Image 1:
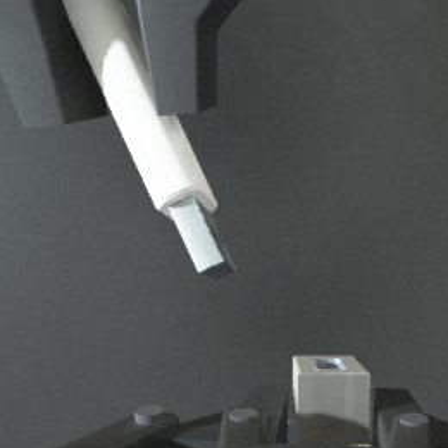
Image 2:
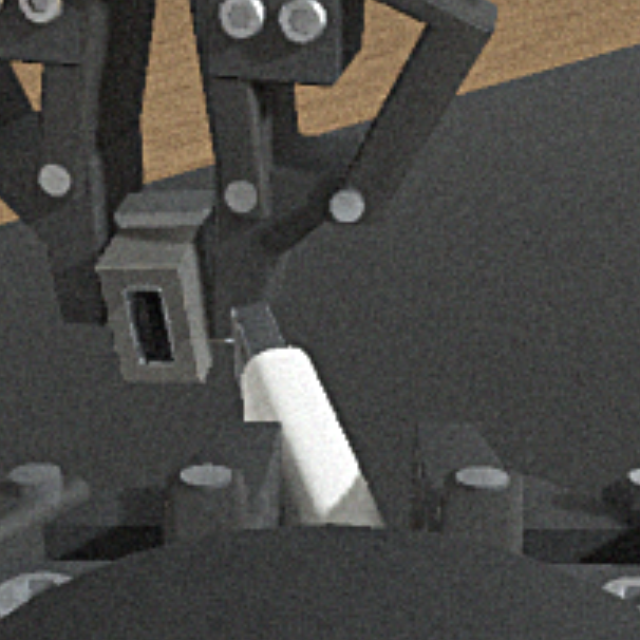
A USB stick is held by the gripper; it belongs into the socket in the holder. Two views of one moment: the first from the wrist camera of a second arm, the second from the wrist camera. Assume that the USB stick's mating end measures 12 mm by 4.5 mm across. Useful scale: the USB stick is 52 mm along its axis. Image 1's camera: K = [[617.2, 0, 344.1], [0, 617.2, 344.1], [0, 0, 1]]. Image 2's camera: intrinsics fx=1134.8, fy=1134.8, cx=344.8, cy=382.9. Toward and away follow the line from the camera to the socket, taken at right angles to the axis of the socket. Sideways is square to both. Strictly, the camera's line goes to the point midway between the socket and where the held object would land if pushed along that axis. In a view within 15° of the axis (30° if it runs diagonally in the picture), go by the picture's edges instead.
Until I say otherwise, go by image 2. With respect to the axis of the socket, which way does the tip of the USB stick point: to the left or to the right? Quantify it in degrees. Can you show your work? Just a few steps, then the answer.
Tip at (250, 340)
30 mm back along its center line: (319, 508)
If it were straight, that would be at (196, 487)
The difference has a component of 122.9 px to the right
At about 9.18 px/mm, that's 122.9 / 9.18 = 13.4 mm
Its rear end leans asin(13.4 / 30) = 27° that way, so its tip points to the left
So: 27° left
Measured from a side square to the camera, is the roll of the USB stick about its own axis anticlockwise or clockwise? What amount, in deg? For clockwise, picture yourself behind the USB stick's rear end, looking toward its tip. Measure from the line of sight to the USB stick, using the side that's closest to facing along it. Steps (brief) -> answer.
Across its tip, its midline runs from (233, 343) to (267, 337)
Square to the camera, that would run from (233, 347) to (266, 333)
So it's rolled about 15° clockwise
So: 15° clockwise
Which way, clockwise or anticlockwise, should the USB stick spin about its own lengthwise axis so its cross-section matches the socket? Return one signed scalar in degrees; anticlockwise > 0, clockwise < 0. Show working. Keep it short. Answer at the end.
Across its tip, its midline runs from (233, 343) to (267, 337)
Matched to the socket, that would run from (233, 345) to (266, 335)
So it's rolled about 6° clockwise
So: 6
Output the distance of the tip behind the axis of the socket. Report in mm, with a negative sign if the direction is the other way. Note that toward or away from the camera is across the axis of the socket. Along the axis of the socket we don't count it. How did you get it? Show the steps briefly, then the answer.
Image 2: tip at (250, 340), socket at (150, 327)
Image 1: tip at (219, 272), socket at (328, 363)
Let g be the gap along the axis, d the offset away from image 2's camera, and s the offset to the right in image 2
s ≈ 13.2 mm
In image 2 it looks -4.3 mm out along the axis: 0.58 g + 0.81 d - 0.05 s = -4.3
In image 1 it looks 15.3 mm out along the axis: 0.99 g + 0.15 d + 0.06 s = 15.3
Solving: g = 17.2 mm, d = -16.8 mm
So: -16.8
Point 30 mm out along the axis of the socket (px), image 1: (329, 201)
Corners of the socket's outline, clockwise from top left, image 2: (124, 289), (159, 288), (174, 363), (141, 363)
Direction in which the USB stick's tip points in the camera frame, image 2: [-0.31, -0.64, 0.70]
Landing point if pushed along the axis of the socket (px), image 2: (273, 277)
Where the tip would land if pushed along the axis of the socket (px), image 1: (220, 371)
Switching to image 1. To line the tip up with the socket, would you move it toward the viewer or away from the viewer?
Away
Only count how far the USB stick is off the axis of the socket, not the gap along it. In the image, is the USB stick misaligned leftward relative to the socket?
Yes
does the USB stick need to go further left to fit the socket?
no
